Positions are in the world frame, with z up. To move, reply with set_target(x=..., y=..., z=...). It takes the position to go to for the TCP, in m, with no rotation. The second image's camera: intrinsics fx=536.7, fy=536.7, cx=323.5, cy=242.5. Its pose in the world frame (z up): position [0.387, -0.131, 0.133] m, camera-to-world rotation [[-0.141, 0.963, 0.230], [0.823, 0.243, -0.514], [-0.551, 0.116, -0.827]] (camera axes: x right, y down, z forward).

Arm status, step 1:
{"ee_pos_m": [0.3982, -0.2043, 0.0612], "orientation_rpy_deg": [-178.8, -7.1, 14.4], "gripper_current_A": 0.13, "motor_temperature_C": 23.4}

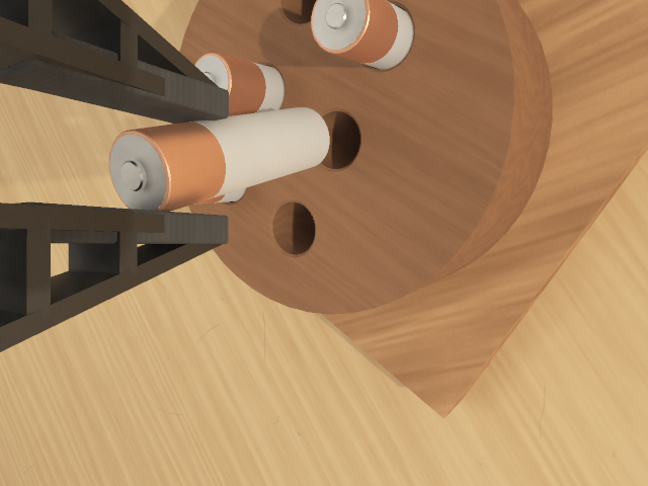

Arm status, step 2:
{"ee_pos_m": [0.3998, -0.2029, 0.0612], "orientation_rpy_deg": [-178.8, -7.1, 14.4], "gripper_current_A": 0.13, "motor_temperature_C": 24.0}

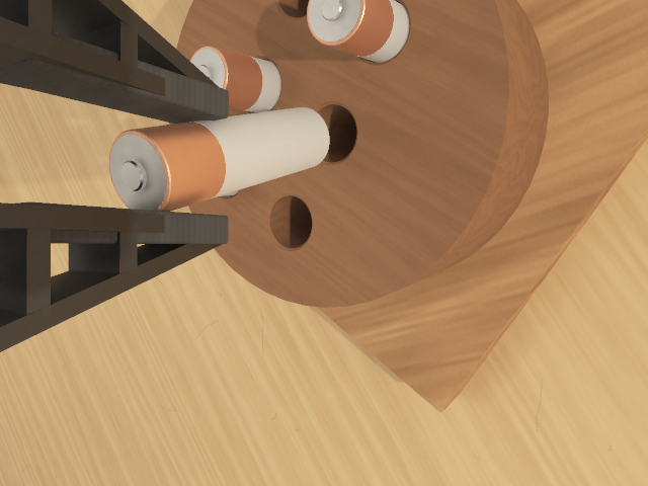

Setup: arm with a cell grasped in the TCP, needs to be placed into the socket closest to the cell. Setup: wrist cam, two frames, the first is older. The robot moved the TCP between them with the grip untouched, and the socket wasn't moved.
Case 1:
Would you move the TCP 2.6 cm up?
set_target(x=0.3998, y=-0.2029, z=0.0872)

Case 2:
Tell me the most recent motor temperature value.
24.0 C
